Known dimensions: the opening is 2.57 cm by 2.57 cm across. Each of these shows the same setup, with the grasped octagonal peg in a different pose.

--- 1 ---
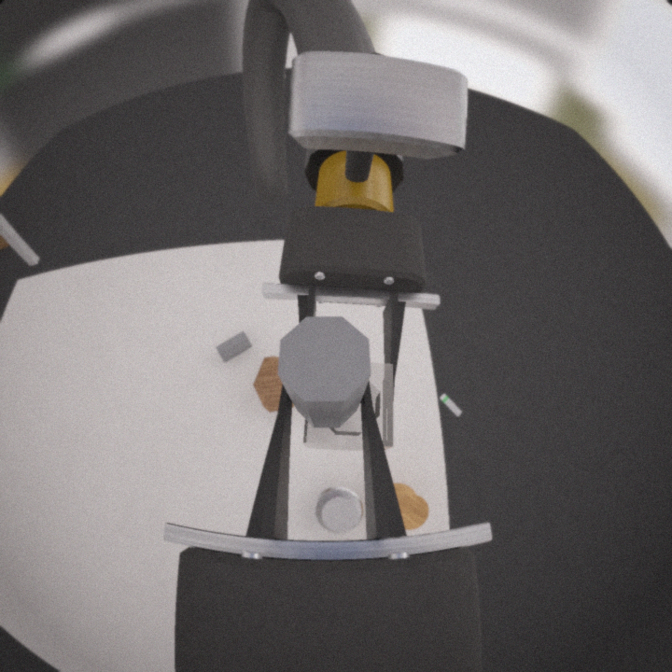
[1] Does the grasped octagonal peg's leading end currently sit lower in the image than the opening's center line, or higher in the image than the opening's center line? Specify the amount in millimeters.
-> Higher, 1 mm

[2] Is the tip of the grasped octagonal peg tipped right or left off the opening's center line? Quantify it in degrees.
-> Right, 2 deg

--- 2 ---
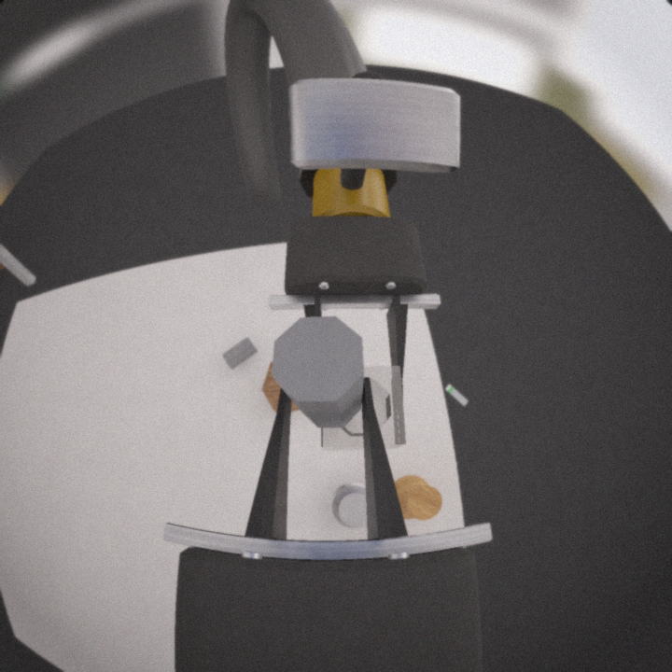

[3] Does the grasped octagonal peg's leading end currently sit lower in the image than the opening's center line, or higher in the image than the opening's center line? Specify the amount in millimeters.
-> Higher, 1 mm

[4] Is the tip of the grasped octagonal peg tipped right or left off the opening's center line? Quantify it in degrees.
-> Right, 4 deg

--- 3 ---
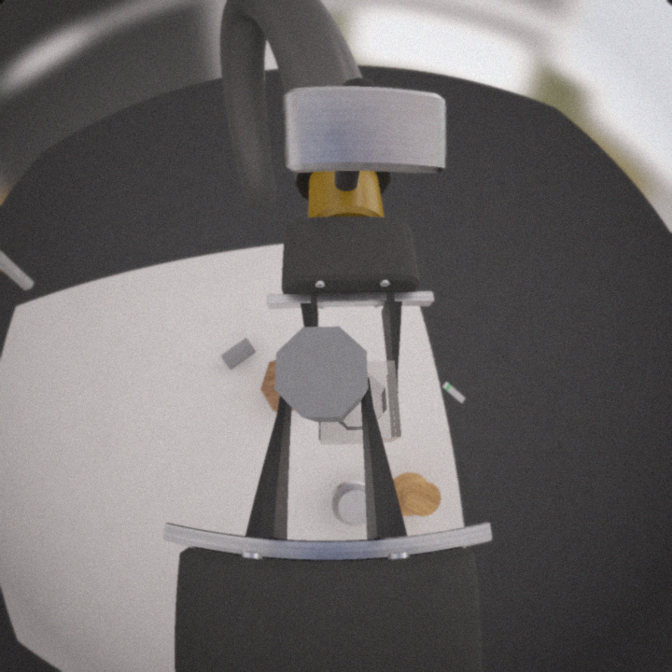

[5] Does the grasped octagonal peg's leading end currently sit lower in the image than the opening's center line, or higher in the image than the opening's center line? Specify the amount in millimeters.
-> 0 mm

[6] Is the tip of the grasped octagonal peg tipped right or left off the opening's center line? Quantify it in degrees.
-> Right, 2 deg

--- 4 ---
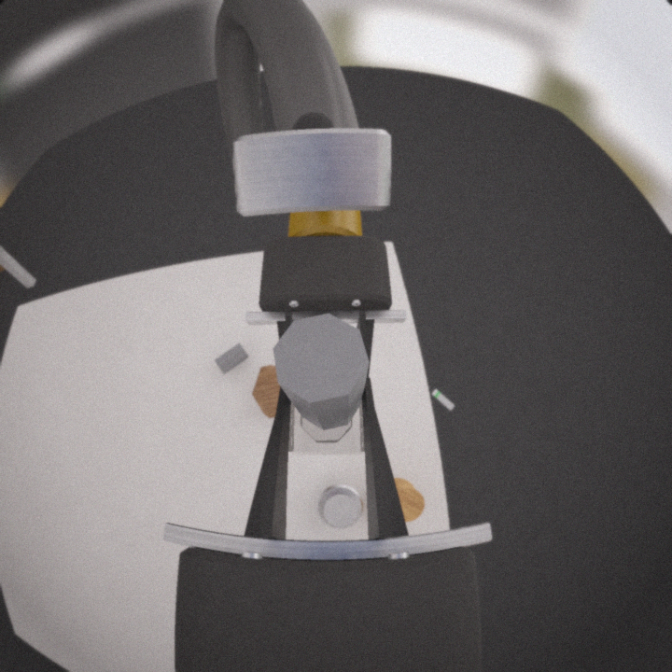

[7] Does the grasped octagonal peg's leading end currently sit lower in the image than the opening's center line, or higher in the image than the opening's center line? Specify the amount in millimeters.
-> Higher, 2 mm

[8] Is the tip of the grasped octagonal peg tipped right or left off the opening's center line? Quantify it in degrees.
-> Right, 3 deg

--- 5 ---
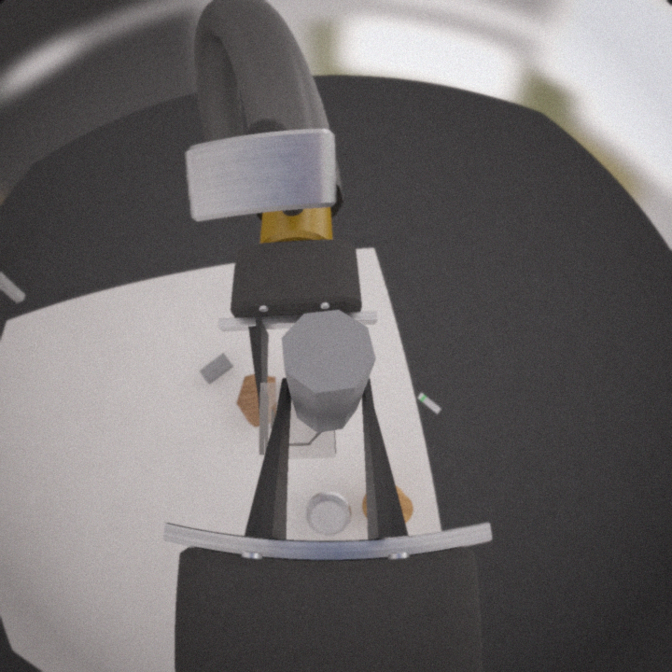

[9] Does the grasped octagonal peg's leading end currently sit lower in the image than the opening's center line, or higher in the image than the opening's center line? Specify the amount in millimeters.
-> Higher, 1 mm

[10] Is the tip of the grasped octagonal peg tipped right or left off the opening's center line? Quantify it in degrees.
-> Left, 1 deg

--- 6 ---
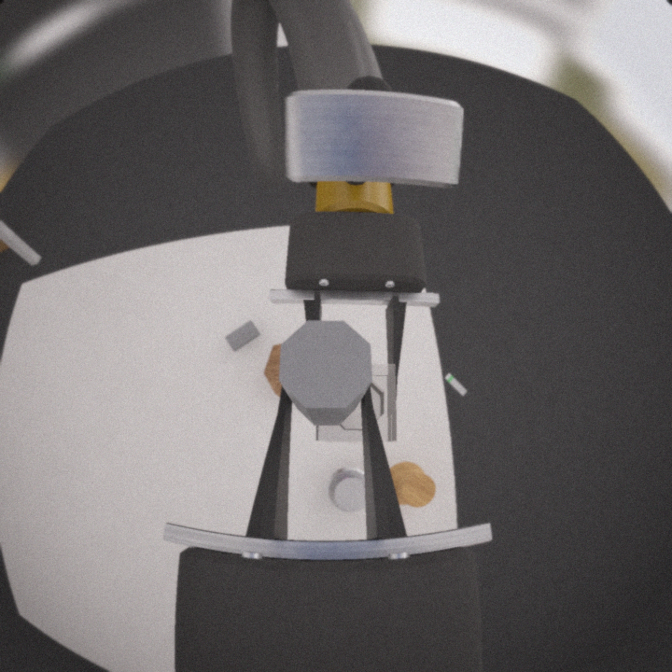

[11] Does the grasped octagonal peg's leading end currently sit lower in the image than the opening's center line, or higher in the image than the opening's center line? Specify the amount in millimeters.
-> 0 mm

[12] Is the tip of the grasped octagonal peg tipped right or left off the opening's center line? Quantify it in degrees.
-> Left, 1 deg

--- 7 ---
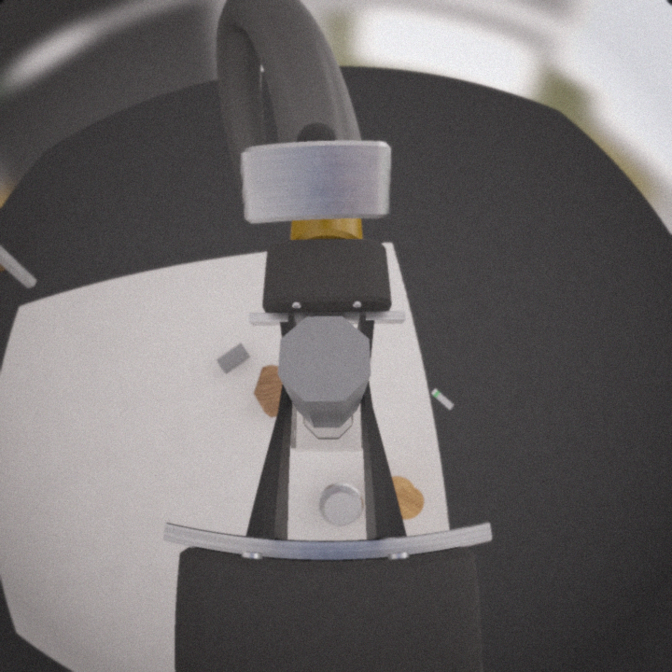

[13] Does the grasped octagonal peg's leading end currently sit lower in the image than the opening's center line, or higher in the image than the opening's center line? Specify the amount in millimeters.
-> 0 mm

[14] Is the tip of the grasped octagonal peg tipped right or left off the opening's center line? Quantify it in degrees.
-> 0 deg

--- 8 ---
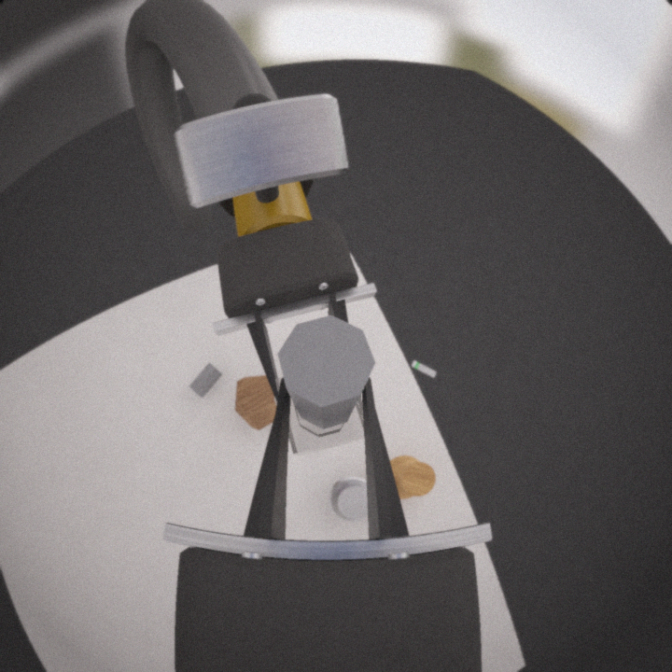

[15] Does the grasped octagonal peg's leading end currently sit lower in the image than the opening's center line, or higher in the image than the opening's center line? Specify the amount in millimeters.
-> 0 mm

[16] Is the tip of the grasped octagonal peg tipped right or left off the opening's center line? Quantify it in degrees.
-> Left, 1 deg
